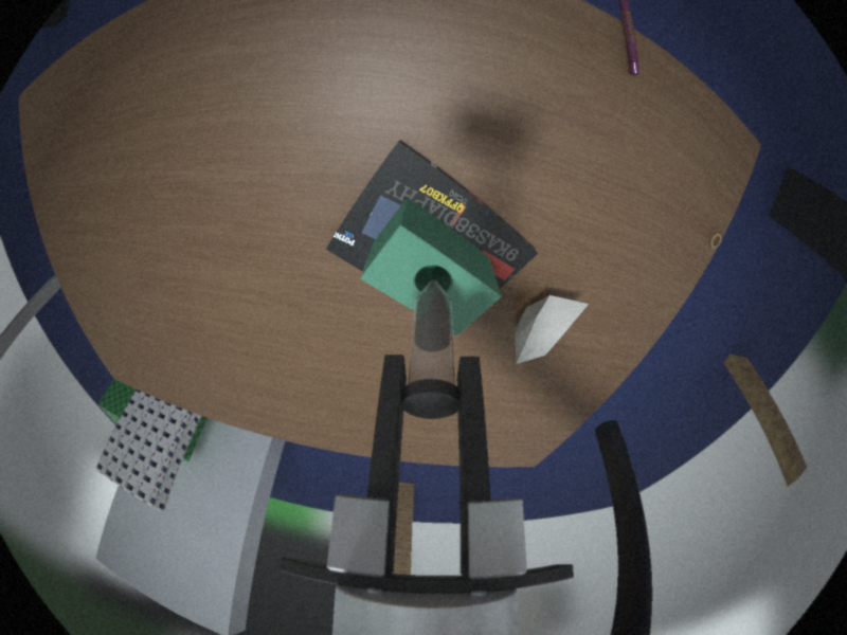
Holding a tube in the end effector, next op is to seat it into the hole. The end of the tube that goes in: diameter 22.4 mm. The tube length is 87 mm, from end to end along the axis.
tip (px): [433, 283]
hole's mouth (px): [433, 282]
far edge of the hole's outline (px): [433, 296]
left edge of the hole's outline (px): [414, 282]
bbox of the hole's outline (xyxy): [414, 266, 451, 296]
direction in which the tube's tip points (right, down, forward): [0.02, -0.71, 0.71]
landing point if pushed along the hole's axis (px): [433, 280]

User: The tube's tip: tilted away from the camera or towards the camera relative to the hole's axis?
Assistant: towards

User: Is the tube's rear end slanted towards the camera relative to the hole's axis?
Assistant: no

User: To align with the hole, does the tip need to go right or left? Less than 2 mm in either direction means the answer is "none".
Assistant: none

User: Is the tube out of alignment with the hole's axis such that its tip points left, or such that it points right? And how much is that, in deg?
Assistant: 0.7° right

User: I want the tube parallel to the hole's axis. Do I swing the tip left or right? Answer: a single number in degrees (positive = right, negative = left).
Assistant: -0.7

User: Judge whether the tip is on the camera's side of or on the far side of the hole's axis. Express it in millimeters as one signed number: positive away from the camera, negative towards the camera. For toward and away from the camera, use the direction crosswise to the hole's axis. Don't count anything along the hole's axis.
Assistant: -1

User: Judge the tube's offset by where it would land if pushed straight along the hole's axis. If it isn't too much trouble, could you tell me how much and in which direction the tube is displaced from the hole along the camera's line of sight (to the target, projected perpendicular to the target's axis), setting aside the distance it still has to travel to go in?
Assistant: 1 mm toward the camera
